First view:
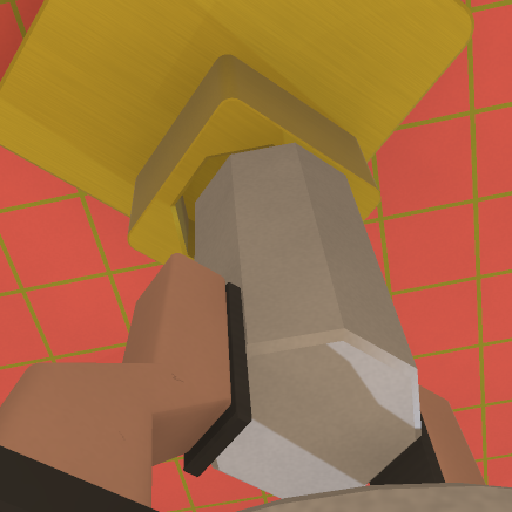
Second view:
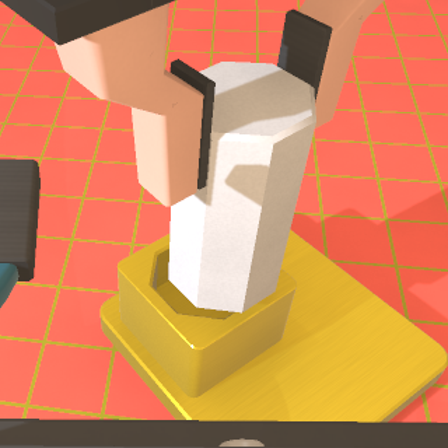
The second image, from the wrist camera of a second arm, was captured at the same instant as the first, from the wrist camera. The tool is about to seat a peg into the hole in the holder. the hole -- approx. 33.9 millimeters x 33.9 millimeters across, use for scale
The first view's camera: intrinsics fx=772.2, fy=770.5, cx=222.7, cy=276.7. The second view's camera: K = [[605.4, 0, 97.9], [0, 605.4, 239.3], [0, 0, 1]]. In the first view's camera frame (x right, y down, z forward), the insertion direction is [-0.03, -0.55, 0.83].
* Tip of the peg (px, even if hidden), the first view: [273, 213]
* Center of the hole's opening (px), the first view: [252, 220]
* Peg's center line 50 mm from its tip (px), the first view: [299, 358]
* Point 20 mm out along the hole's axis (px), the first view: [258, 266]
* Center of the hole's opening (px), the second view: [204, 273]
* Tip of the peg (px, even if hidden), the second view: [221, 271]
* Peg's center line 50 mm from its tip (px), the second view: [238, 147]
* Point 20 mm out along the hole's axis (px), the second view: [209, 232]
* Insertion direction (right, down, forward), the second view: [0.06, 0.68, 0.73]
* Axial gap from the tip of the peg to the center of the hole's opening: 8.2 mm
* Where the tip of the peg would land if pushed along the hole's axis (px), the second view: [219, 287]
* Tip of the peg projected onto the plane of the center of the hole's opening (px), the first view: [270, 196]
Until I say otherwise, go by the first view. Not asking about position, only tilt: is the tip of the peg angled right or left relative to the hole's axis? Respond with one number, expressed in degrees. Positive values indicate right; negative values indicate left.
0
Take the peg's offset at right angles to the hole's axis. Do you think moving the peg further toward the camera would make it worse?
Yes
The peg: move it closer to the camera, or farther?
Farther
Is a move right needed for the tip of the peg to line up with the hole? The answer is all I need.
No
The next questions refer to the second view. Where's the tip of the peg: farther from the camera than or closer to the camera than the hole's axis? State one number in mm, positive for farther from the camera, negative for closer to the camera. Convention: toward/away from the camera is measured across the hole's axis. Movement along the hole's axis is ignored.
-5.0
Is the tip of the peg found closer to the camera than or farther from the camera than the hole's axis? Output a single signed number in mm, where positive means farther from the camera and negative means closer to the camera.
-5.0
